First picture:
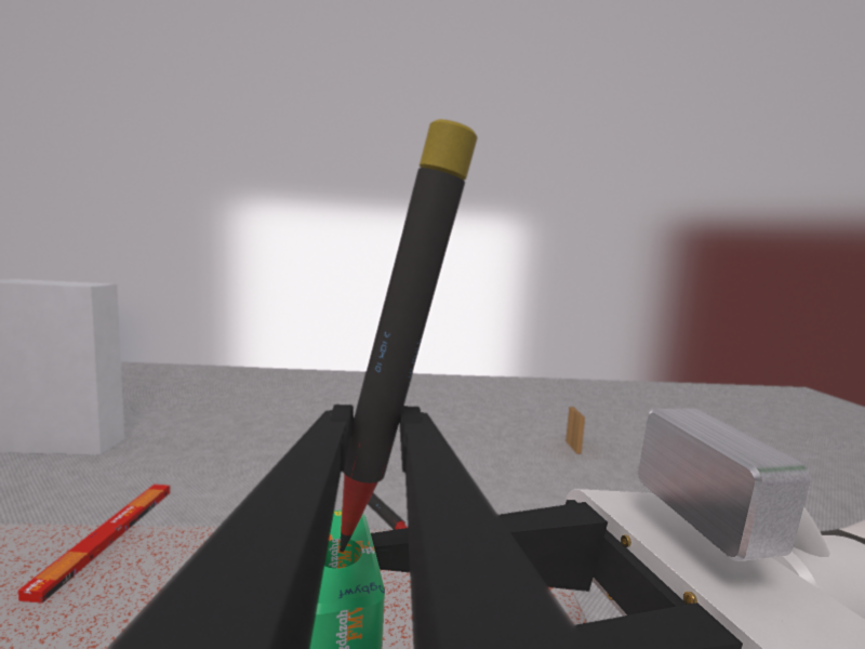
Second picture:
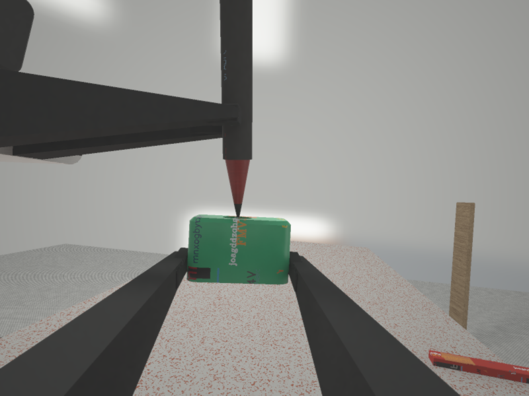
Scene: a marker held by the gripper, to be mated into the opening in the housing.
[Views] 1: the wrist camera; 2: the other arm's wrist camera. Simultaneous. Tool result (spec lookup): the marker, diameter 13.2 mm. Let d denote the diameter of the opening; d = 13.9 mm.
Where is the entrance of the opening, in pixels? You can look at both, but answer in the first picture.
[339, 552]
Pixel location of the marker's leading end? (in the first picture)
[341, 550]
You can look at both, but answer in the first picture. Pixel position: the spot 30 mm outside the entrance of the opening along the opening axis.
[341, 460]
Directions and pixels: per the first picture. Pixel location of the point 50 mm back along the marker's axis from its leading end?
[382, 399]
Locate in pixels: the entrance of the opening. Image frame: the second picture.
[237, 217]
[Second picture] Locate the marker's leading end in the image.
[238, 217]
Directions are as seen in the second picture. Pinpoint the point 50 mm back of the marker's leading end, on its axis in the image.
[237, 105]
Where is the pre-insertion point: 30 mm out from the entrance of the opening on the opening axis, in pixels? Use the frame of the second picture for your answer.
[240, 154]
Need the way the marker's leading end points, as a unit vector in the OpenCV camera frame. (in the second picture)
[-0.01, 0.98, 0.21]
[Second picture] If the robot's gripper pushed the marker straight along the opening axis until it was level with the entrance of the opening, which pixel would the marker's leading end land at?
[238, 217]
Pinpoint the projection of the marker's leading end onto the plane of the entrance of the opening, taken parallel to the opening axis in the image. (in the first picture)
[341, 551]
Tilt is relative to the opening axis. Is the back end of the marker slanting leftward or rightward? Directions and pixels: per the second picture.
It slants leftward.
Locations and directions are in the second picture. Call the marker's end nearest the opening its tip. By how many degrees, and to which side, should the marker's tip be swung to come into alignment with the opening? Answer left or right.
3 degrees, left
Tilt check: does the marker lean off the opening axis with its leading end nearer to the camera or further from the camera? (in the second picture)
further
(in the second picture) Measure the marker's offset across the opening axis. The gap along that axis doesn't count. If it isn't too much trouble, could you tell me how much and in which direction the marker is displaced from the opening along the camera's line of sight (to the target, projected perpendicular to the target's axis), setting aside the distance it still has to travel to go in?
1 mm toward the camera
